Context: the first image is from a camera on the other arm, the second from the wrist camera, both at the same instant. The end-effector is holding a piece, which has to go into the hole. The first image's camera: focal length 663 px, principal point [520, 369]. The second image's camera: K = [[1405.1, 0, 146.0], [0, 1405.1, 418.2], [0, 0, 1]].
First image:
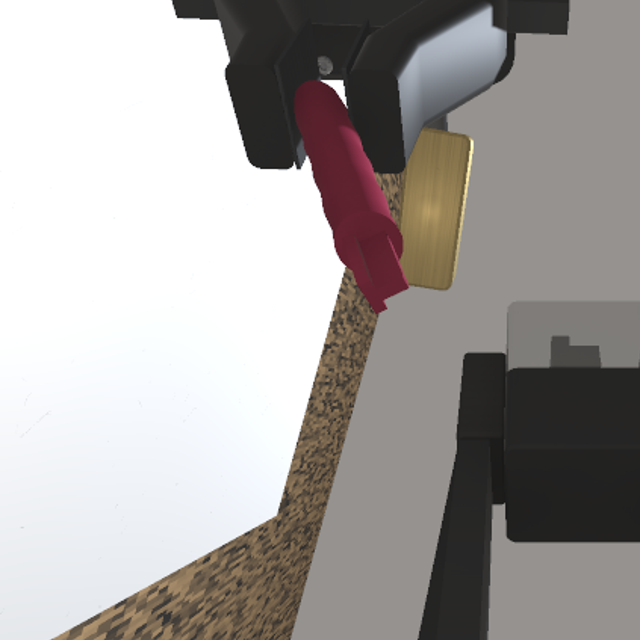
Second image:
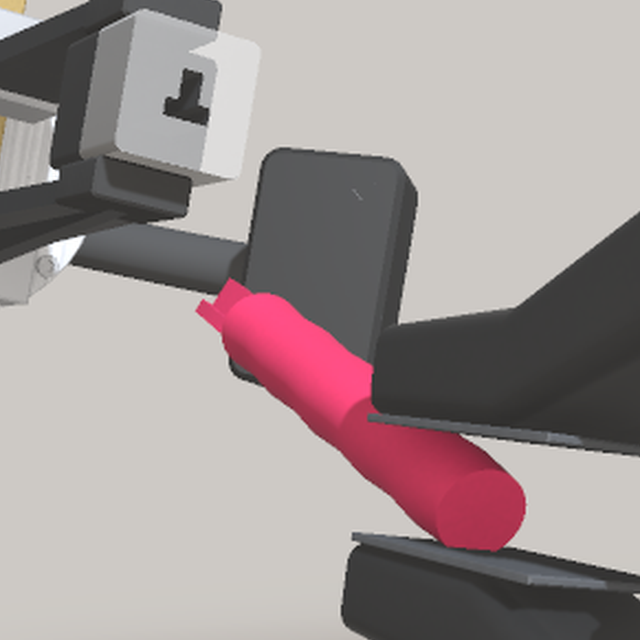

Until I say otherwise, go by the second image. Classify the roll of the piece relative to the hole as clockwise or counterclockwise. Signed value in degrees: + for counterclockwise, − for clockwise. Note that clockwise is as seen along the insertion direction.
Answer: -16

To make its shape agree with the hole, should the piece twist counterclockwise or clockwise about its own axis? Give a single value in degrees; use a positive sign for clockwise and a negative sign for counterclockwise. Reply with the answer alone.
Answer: -16

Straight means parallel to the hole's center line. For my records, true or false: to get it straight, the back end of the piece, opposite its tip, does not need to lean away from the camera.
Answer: False

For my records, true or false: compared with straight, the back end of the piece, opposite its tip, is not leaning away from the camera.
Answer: True

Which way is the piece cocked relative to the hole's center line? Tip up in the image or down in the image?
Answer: up

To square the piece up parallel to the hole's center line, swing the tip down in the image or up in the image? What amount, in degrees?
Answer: down, 20 degrees

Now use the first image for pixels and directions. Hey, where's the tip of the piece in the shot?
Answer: [386, 291]

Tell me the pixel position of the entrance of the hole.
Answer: [574, 353]

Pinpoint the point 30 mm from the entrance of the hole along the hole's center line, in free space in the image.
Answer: [564, 246]

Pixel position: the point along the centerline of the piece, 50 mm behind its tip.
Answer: [330, 139]

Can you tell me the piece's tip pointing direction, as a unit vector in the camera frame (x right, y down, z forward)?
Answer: [0.35, 0.68, -0.64]

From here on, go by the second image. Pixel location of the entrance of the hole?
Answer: [189, 95]

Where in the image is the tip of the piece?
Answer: [223, 300]

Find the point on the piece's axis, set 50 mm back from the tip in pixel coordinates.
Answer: [407, 452]

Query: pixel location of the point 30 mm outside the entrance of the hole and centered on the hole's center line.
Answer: [295, 60]

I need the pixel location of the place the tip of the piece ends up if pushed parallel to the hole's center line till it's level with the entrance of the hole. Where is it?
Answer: [209, 301]

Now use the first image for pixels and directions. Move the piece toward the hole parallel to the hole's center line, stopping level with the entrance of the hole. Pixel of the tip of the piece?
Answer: [382, 309]
